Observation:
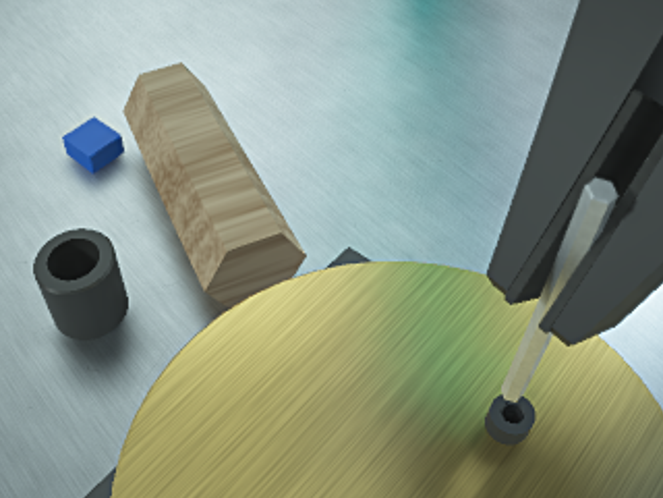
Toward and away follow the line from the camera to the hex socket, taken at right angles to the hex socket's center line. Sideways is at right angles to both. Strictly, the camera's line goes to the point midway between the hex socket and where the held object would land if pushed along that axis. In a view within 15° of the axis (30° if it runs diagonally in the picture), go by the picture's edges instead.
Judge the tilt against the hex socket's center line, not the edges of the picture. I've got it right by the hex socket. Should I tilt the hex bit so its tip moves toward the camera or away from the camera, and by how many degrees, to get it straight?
Tip toward the camera, 6°
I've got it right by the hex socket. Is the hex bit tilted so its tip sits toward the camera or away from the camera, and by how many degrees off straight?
Tip away from the camera, 6°
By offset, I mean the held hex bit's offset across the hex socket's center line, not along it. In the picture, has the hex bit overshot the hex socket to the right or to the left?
It has overshot to the left.
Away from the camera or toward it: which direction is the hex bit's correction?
Away from the camera.
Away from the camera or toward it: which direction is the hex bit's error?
Toward the camera.
